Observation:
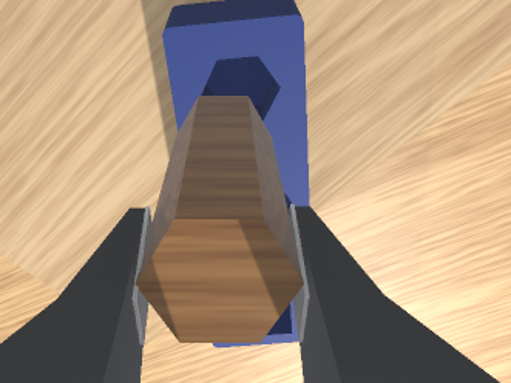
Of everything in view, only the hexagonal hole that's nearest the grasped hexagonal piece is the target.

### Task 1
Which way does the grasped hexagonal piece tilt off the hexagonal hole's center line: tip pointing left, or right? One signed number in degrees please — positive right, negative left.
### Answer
0.0

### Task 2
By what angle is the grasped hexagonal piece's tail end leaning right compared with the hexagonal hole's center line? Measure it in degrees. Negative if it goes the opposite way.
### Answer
0.0

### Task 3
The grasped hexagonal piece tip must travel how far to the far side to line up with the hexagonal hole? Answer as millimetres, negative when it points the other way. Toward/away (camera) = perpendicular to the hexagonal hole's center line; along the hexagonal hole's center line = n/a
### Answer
6.5

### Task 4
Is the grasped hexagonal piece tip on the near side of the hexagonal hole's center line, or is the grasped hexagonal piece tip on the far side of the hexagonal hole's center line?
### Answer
Near side

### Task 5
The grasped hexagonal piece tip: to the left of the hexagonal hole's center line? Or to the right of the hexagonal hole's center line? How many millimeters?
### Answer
Left, 7.2 mm

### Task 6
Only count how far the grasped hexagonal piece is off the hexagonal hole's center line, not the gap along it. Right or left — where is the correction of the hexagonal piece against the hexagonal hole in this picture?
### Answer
Right

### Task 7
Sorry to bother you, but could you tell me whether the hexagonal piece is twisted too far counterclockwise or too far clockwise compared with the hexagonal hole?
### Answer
Clockwise

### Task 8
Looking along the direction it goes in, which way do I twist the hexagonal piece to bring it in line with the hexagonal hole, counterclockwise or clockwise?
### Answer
Twist it 5.8° counterclockwise.

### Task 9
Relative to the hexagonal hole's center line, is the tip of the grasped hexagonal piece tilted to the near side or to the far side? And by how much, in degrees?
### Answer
Far side, 7.2 degrees

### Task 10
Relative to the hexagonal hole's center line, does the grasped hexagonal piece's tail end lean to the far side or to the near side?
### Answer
Near side
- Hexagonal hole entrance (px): (240, 91)
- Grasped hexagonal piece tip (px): (223, 136)
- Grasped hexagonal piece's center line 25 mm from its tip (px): (222, 162)
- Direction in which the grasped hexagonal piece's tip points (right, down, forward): [0.00, -0.40, 0.92]
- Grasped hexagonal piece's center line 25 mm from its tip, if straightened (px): (223, 171)
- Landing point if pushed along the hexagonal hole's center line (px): (224, 78)
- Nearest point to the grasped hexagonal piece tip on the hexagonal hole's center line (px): (244, 152)
